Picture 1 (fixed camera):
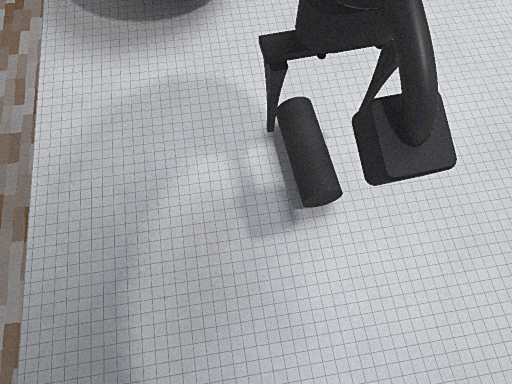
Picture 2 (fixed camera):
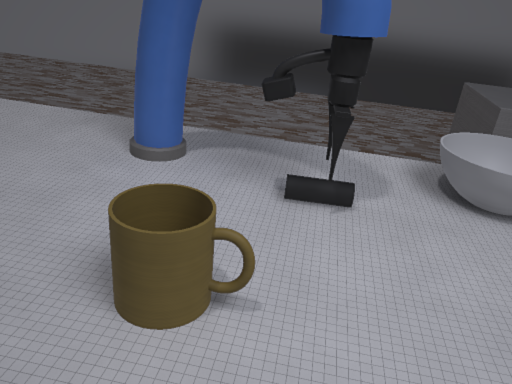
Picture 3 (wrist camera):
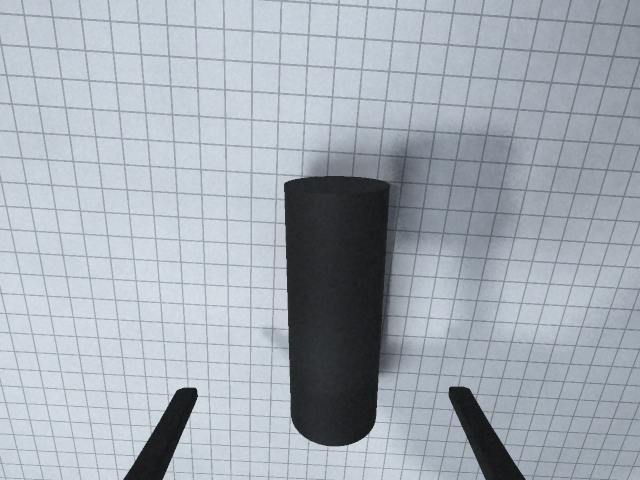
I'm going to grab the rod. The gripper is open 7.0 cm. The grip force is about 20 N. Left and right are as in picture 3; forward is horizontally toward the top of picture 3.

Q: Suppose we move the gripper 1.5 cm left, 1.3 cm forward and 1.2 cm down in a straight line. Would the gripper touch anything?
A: No.
